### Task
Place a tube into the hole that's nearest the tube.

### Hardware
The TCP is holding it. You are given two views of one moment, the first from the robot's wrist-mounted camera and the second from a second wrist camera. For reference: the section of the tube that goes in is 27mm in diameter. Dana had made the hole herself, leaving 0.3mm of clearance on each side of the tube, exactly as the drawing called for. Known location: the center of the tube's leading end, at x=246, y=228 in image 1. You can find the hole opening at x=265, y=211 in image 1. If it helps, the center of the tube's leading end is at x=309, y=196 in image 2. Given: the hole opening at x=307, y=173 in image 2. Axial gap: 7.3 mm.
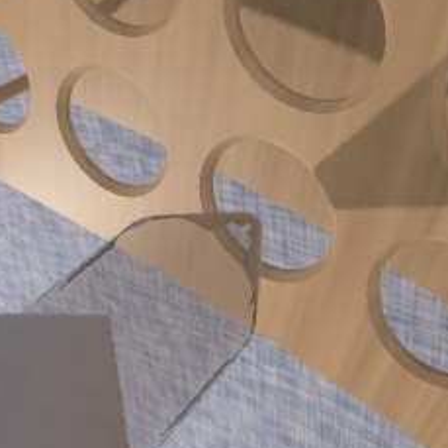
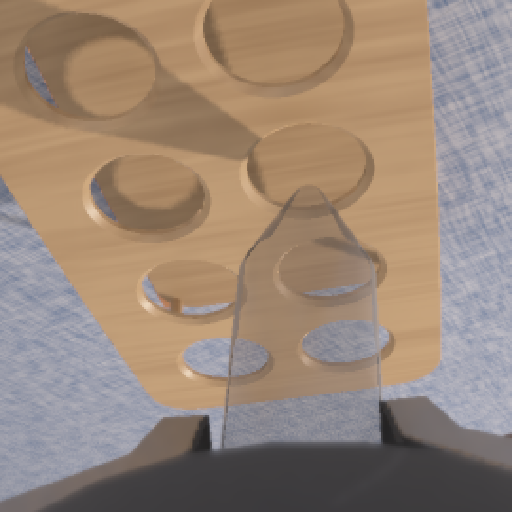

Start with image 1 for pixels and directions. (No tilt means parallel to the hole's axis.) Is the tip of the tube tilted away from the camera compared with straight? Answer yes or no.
yes

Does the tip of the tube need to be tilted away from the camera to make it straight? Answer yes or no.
no

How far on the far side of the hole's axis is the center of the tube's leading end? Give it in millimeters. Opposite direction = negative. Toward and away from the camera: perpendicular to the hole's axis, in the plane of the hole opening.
-0.1

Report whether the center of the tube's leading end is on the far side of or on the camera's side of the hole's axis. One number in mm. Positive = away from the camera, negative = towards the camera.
-0.1

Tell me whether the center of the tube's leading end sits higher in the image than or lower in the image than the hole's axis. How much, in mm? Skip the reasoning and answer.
0.1 mm lower

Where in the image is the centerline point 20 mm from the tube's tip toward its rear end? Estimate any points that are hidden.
x=193, y=280

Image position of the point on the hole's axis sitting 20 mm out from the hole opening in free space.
x=206, y=260

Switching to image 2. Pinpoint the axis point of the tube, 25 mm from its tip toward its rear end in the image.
x=307, y=282

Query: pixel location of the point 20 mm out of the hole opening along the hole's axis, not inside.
x=313, y=241

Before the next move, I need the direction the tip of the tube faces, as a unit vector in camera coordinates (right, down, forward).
[0.06, -0.72, 0.69]

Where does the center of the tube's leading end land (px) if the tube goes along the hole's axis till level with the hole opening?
x=306, y=173

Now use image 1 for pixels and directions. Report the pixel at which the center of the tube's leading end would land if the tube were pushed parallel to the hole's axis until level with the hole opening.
x=266, y=211
